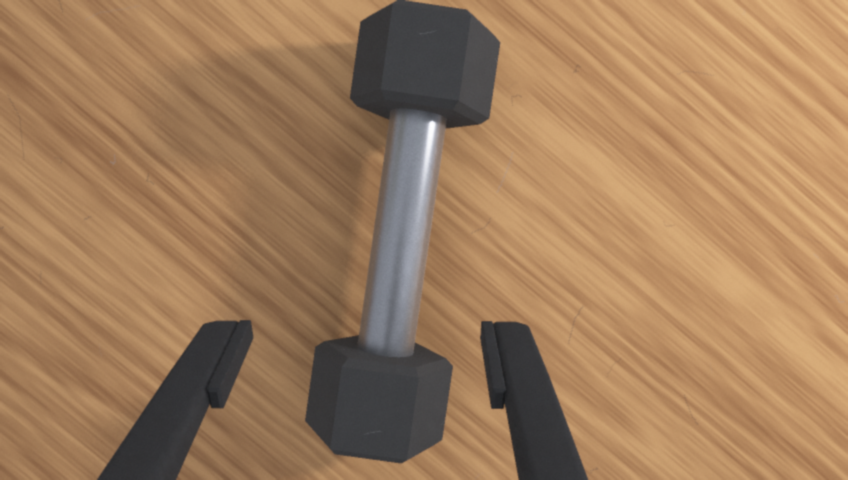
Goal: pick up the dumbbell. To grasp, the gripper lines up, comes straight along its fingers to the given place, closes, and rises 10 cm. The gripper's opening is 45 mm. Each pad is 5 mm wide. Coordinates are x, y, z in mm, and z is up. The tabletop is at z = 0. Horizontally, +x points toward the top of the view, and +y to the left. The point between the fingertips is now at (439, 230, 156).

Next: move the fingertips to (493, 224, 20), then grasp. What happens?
It swings in the fingers, since they grip too far from its center of mass.

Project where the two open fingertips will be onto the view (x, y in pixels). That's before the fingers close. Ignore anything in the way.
(355, 144) and (459, 145)

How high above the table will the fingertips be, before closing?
20 mm
